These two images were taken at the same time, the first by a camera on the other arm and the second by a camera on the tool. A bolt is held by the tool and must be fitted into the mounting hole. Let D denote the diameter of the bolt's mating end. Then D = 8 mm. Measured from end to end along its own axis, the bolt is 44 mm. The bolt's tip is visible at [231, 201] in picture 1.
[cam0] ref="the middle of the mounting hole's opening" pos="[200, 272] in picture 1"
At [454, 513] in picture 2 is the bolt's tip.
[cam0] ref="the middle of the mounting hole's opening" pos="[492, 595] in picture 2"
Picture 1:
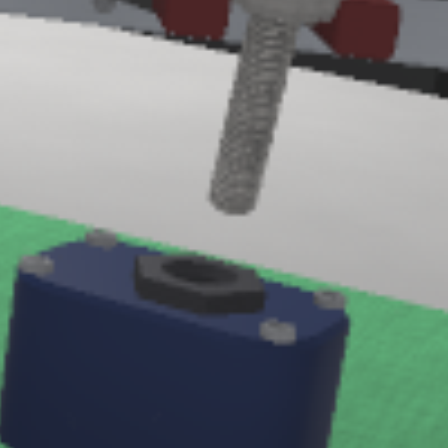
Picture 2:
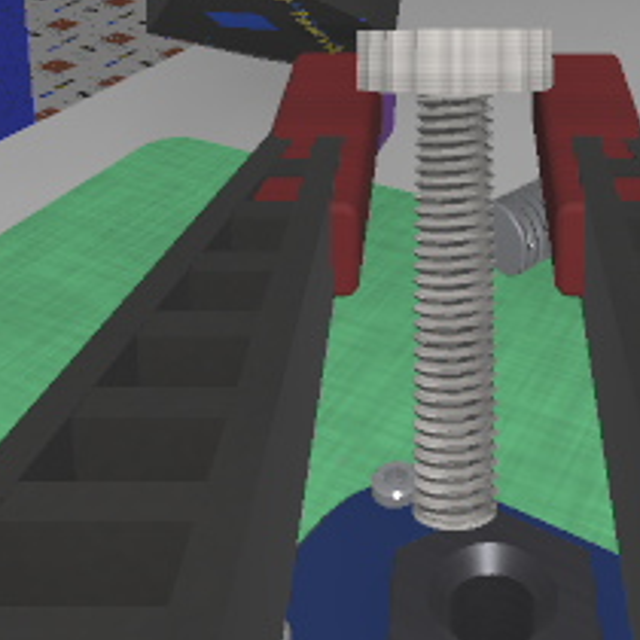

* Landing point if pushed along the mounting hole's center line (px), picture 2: [454, 617]
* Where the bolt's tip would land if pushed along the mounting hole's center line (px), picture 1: [221, 270]
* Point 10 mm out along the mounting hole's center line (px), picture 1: [209, 212]
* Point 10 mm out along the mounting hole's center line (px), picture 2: [493, 507]
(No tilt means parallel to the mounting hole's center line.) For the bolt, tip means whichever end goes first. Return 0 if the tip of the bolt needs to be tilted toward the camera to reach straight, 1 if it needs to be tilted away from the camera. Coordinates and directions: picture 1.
0
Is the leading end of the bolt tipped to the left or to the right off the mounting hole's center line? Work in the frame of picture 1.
Left
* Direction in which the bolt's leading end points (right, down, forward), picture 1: [-0.15, 0.78, 0.61]
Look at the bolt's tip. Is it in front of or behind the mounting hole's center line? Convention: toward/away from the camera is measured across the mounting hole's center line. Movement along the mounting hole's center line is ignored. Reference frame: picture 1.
Behind
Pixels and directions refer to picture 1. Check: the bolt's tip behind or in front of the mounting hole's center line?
Behind
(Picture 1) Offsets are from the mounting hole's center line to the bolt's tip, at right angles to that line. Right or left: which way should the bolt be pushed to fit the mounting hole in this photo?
It should be pushed to the left.
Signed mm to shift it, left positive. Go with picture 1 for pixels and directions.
3.2 mm
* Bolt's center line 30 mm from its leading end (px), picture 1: [269, 40]
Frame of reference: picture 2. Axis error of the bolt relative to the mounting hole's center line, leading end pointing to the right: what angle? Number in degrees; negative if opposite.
0
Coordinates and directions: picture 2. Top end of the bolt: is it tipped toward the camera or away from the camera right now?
away
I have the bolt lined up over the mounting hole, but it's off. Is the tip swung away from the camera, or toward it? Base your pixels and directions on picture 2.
Toward the camera.
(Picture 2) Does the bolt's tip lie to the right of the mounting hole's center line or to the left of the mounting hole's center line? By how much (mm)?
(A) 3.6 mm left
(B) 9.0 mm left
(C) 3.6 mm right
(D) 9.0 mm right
A
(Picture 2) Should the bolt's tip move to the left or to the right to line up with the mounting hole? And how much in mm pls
Right, 3.6 mm
